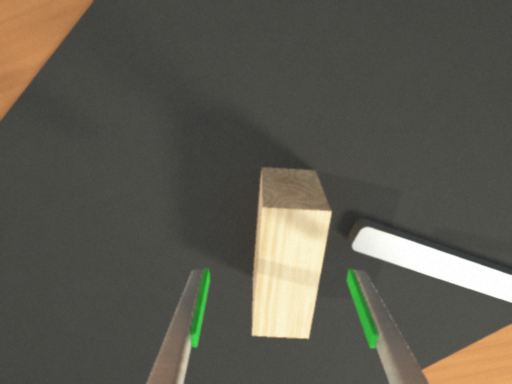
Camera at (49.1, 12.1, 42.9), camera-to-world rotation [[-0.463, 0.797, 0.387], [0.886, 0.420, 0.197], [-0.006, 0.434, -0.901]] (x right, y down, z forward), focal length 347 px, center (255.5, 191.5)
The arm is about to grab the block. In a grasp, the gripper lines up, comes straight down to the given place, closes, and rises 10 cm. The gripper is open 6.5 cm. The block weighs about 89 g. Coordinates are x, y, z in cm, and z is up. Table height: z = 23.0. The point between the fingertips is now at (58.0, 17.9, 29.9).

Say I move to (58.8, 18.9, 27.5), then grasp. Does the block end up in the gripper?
Yes

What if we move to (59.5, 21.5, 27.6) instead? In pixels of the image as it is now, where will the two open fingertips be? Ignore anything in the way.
(261, 289) and (376, 290)

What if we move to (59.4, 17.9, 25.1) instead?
(209, 239) and (316, 240)

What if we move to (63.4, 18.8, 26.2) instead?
(195, 300) and (298, 301)
